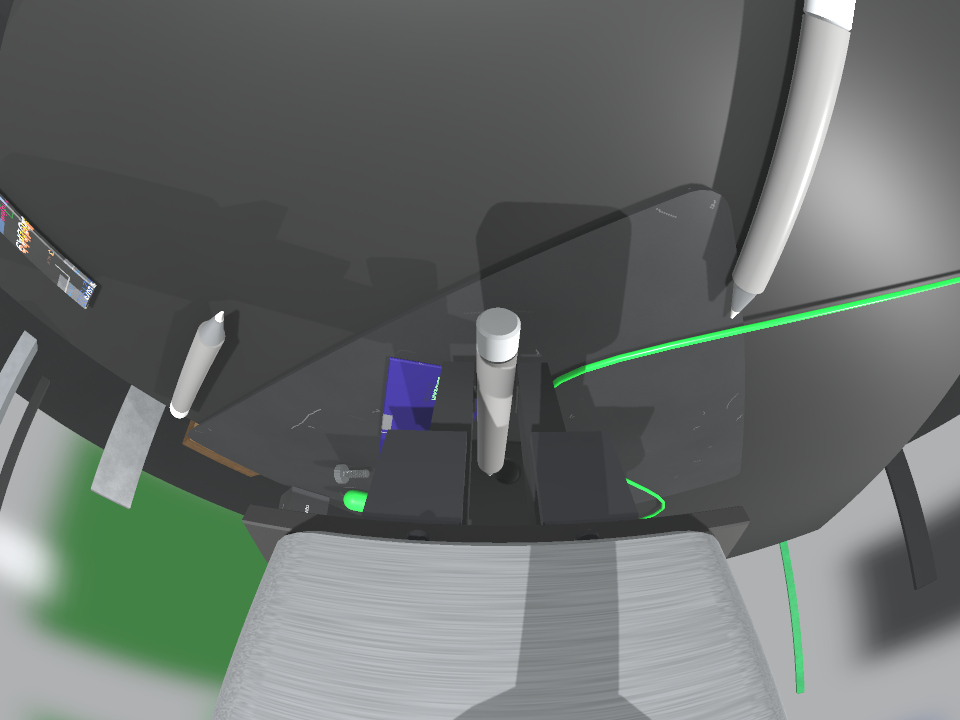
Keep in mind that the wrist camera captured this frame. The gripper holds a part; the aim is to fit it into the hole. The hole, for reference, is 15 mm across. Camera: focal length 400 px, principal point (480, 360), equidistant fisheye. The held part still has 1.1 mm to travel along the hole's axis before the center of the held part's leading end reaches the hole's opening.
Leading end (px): (489, 474)
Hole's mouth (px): (506, 471)
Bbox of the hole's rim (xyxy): [494, 459, 519, 483]
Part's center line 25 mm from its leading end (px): (490, 457)
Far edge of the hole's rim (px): (510, 460)
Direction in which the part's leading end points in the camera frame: [0.00, 0.61, 0.79]
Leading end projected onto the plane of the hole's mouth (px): (489, 475)

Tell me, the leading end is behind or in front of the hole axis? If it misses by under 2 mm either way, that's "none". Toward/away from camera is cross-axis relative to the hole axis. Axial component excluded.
In front

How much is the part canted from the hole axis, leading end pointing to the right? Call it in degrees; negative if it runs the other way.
4

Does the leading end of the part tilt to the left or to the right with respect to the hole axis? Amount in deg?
Right, 4 degrees
